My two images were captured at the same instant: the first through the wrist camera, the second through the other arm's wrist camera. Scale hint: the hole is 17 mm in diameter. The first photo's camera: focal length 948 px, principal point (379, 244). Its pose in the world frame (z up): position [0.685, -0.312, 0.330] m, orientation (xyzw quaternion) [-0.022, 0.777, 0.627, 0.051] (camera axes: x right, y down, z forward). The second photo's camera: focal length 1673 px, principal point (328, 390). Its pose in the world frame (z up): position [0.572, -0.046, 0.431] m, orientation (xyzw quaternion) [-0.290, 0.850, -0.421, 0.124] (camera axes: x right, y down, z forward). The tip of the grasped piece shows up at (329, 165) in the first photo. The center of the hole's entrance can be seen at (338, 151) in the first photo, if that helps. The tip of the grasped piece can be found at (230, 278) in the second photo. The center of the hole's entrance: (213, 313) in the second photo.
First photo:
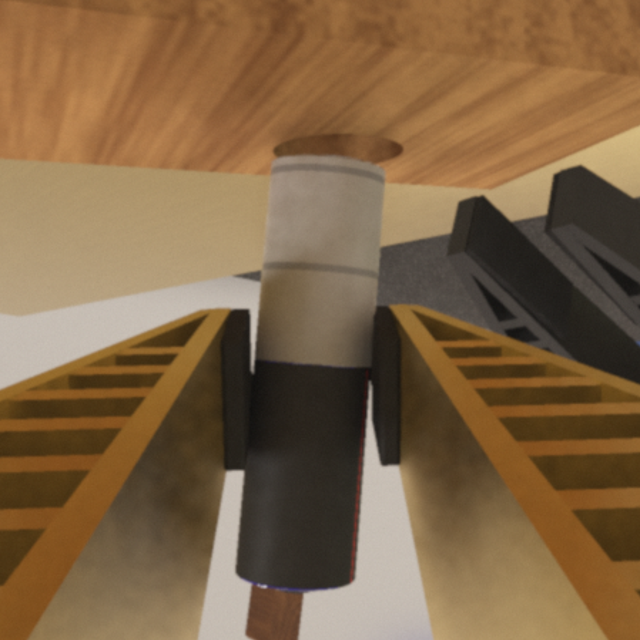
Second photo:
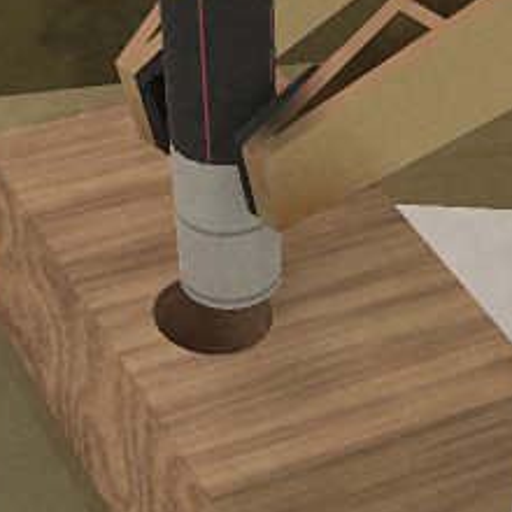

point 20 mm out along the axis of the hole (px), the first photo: (341, 304)
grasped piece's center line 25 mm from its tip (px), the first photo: (312, 366)
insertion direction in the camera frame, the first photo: [-0.03, -0.99, 0.16]
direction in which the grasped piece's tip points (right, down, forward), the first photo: [0.07, -0.99, 0.12]
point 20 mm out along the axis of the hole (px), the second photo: (221, 203)
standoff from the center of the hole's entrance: 3 mm
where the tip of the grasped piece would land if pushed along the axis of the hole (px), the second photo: (229, 294)
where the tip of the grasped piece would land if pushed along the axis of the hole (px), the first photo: (328, 142)
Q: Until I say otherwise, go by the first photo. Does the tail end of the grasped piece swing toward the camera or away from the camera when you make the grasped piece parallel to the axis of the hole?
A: toward
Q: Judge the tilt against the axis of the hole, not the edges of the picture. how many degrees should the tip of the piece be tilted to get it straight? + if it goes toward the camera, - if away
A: -3°
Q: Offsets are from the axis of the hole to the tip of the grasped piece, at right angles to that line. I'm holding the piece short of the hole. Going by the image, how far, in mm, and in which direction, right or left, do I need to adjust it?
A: 1 mm, right
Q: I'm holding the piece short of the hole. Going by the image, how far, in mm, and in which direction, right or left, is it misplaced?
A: 1 mm, left
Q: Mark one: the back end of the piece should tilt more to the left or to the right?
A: right
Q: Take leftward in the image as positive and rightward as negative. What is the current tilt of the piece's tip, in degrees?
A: -6°
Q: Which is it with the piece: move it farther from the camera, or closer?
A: Move it farther from the camera, 5 mm.
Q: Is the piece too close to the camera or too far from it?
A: Too close
